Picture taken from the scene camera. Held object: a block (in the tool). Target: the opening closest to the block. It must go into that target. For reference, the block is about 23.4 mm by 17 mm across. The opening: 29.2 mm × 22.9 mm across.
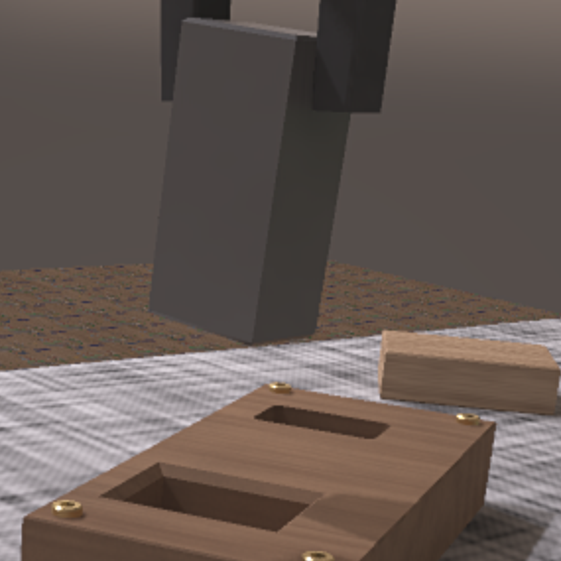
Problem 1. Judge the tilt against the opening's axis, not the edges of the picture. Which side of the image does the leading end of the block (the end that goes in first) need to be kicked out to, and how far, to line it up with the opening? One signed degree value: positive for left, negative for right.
-3°
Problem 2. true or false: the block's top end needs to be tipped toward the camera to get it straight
false
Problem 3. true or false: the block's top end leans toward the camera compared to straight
true
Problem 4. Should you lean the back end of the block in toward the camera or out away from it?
away
